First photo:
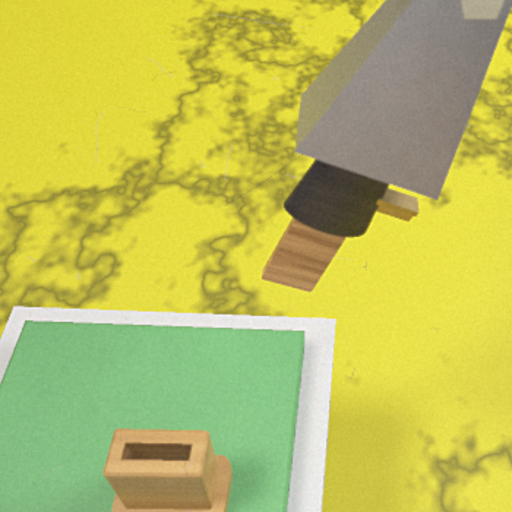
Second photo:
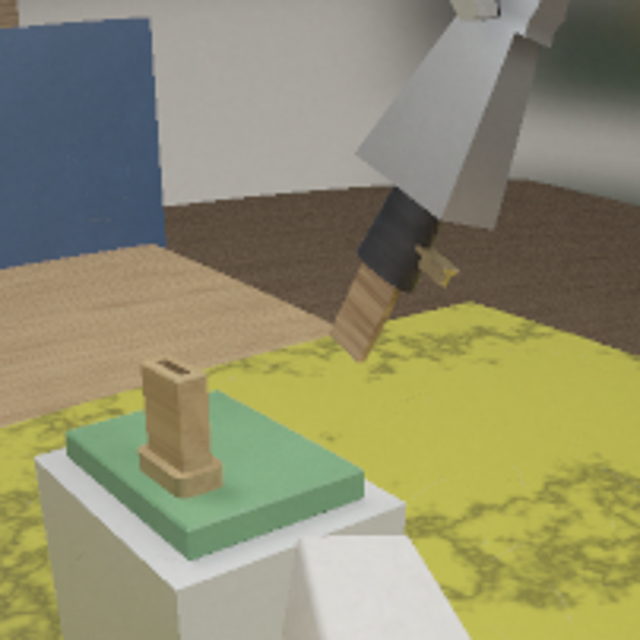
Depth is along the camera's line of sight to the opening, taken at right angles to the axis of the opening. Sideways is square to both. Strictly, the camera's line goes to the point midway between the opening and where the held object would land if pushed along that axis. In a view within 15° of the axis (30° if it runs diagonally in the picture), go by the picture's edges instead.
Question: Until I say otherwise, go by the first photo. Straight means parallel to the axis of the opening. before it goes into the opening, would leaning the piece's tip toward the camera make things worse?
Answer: yes

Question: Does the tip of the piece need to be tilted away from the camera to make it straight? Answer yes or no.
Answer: yes

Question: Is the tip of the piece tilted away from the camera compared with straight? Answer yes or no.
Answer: no

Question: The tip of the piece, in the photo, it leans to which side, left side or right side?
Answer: left

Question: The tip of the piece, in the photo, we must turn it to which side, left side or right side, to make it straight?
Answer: right

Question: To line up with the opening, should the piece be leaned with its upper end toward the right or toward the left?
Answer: Its upper end should be leaned toward the left.

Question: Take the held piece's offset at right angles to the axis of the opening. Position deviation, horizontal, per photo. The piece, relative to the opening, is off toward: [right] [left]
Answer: Right

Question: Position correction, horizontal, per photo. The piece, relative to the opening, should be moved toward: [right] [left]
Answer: Left

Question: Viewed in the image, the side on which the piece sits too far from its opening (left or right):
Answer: Right

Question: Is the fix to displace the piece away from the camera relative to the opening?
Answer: No

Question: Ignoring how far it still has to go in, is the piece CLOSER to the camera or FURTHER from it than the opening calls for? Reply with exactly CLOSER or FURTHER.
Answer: FURTHER
